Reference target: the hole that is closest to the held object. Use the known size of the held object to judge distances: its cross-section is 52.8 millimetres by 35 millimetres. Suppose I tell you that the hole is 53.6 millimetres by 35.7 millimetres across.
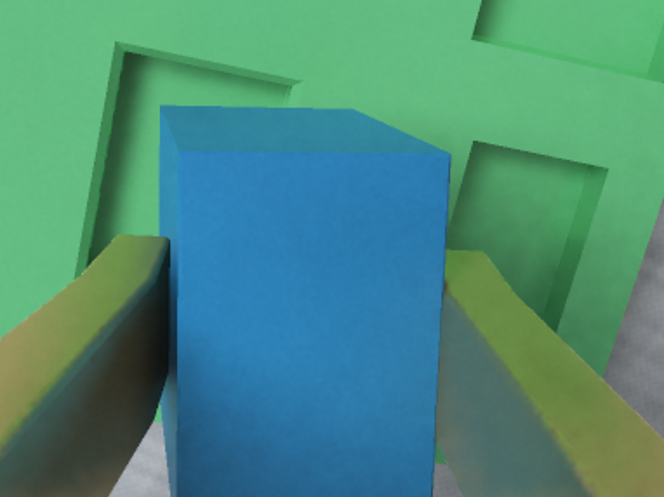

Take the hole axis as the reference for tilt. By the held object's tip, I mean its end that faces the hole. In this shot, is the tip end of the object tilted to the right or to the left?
It's tilted to the left.

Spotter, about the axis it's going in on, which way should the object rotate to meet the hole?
Clockwise

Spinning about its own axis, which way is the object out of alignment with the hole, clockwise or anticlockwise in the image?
It's out anticlockwise.

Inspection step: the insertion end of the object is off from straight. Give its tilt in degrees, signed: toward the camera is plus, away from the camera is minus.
-8°

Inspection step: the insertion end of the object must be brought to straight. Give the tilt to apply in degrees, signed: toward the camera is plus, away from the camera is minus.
8°

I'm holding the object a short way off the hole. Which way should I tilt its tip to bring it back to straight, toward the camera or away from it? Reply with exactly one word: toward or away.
toward

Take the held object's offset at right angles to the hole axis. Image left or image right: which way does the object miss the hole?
Image right
